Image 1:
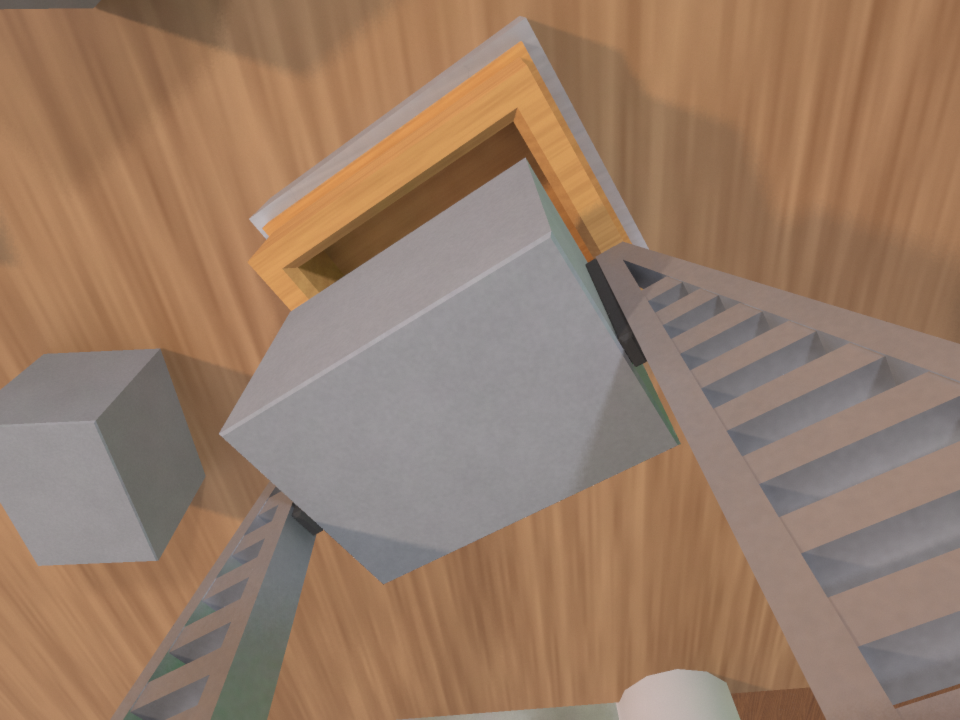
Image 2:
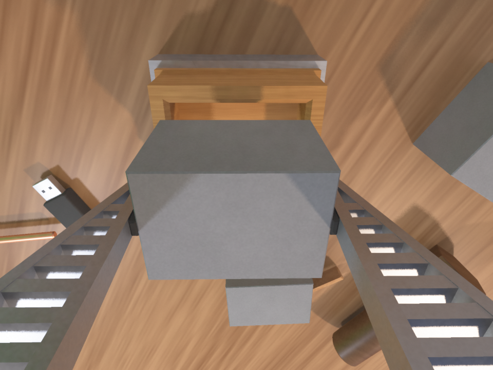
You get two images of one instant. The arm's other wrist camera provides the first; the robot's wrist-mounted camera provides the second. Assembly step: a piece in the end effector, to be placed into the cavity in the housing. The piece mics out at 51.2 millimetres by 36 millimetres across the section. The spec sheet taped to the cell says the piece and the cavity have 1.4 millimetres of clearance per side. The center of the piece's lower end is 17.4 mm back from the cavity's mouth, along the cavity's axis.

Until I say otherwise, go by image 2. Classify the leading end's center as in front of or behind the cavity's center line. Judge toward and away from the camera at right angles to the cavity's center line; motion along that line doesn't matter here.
In front

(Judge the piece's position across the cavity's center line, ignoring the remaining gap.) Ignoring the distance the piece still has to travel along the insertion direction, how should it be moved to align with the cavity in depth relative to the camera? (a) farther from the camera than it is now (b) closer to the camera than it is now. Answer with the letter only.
a

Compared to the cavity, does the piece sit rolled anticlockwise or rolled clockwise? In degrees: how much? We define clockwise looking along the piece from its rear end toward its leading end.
0°

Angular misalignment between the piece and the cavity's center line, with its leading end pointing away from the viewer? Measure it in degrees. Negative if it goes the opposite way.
0
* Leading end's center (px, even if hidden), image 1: (457, 315)
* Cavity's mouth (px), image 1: (453, 277)
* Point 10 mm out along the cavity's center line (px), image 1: (451, 296)
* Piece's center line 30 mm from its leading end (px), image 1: (453, 406)
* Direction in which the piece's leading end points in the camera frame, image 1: [-0.01, -0.51, 0.86]
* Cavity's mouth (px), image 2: (238, 150)
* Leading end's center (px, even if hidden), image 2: (236, 166)
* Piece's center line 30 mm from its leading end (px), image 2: (235, 213)
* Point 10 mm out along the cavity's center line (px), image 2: (238, 160)
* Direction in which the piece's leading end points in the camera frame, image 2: [-0.02, -0.51, 0.86]
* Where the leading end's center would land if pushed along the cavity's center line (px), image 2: (236, 147)
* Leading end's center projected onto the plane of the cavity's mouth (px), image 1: (459, 279)

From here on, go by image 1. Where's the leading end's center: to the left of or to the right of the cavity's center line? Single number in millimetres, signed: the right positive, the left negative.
1.3

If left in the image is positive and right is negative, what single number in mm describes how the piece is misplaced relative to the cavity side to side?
-1.3 mm
